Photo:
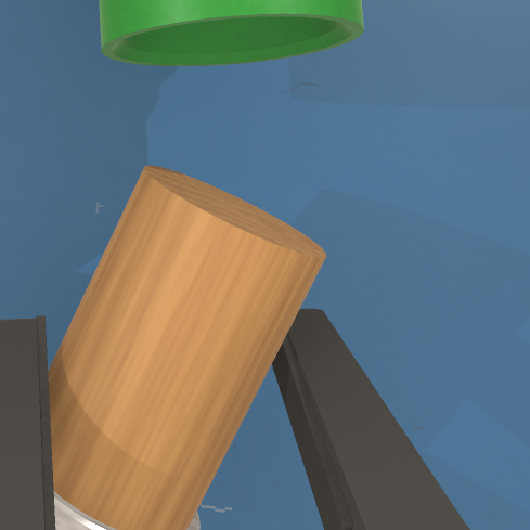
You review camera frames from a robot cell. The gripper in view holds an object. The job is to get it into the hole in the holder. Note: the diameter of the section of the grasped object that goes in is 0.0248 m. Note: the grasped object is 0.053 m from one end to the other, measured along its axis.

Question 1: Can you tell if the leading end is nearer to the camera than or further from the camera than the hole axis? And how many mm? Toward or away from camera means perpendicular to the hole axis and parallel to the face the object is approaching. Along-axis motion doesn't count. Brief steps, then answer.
Leading end at (233, 209), hole at (228, 43)
Gap along the axis ≈ 20.5 mm
Pushed straight in, it lands at (223, 49)
Its miss has a component of 5.4 px further from the camera
Scale that way ≈ 1.44 px/mm
Offset = 5.4 / 1.44 = 3.8 mm
Answer: Further, 3.8 mm
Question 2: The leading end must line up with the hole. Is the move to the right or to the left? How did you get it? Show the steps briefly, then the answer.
Leading end at (233, 209), hole at (228, 43)
Gap along the axis ≈ 20.5 mm
Pushed straight in, it lands at (223, 49)
Its miss has a component of 6.2 px to the left
Scale that way ≈ 8.03 px/mm
Offset = 6.2 / 8.03 = 0.8 mm
Answer: Right
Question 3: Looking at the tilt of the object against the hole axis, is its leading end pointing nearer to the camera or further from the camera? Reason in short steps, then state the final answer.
If it were straight, the object would be seen about 89° from end-on
It's seen about 98° from end-on
Its rear end leans 98 - 89 = 9° further from the camera, so its leading end points nearer to the camera
Answer: Nearer
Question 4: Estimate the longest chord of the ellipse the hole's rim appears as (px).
220 px
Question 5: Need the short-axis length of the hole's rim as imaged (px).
40 px
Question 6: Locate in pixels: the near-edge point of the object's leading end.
(226, 222)
